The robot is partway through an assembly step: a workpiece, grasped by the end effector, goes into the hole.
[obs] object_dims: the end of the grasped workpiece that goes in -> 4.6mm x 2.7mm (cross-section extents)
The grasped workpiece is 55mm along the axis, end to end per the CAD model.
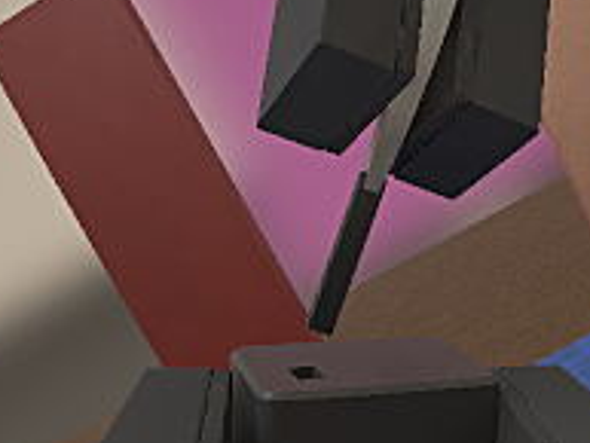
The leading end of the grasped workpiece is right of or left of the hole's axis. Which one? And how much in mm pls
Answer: Right, 1.3 mm
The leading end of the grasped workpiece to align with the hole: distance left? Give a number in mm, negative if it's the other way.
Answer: 1.3
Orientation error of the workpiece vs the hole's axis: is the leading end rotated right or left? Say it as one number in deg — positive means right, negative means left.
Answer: -20
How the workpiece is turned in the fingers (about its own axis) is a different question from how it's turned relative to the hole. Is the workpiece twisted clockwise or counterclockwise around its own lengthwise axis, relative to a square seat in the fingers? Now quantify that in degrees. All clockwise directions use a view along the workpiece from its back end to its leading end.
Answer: Unclear from this view: somewhere between 17 degrees clockwise and 17 degrees counterclockwise. I'd look again from closer, or from another side.
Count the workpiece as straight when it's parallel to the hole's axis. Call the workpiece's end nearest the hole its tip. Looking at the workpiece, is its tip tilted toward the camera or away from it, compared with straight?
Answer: toward
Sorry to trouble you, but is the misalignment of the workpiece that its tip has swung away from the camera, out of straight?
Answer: No
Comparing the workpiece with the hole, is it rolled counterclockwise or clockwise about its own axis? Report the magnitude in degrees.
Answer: Unclear from this view: probably between 17 degrees clockwise and 16 degrees counterclockwise. I'd look again from closer, or from another side.
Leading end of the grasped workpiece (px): x=318, y=328
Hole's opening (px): x=306, y=373
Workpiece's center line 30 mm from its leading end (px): x=413, y=63
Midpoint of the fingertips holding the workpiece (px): x=393, y=128
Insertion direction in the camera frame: [0.01, 0.99, 0.15]
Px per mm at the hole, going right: 9.4
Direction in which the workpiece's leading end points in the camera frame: [-0.33, 0.94, 0.11]
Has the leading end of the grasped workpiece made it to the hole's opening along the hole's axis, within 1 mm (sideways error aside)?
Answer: No
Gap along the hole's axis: 4.6 mm
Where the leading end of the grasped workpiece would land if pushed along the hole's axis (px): x=318, y=370
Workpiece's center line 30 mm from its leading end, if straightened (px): x=318, y=44
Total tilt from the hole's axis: 20 degrees
